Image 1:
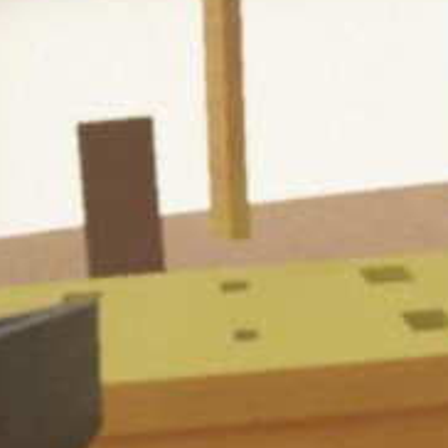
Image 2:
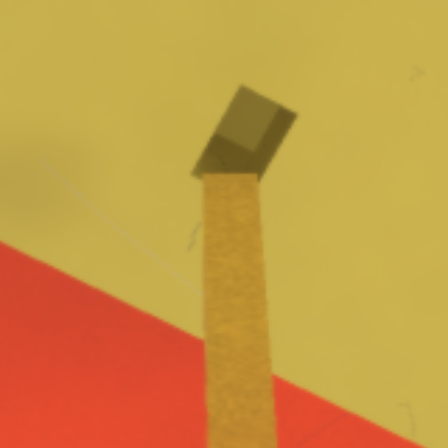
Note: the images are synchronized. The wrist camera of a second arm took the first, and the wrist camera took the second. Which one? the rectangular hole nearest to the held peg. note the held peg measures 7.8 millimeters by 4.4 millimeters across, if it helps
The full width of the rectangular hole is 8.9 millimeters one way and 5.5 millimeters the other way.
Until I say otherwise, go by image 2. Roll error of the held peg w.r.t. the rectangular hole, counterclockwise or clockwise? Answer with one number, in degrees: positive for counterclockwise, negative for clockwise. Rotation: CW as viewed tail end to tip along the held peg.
+28.2

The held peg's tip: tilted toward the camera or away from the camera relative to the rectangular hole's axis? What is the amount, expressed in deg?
Away, 0.9°

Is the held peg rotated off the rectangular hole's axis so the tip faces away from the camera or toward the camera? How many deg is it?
Away, 0.9°

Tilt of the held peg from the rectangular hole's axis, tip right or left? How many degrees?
Right, 0.7°

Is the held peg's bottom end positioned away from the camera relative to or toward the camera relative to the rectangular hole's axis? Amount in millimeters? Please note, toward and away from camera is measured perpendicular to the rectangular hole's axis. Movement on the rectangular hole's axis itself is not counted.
Away, 2.7 mm
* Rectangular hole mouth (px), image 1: (234, 286)
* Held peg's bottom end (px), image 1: (230, 237)
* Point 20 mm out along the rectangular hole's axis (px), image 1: (228, 181)
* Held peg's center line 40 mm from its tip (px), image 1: (222, 26)
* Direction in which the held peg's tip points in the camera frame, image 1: [0.02, 0.96, 0.27]
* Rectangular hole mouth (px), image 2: (243, 144)
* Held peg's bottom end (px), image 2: (229, 219)
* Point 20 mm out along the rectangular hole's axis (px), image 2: (252, 241)
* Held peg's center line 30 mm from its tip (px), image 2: (236, 380)
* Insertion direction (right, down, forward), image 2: [-0.01, -0.58, 0.82]
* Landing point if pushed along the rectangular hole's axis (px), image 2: (226, 177)
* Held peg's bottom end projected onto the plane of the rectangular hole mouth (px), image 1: (233, 282)
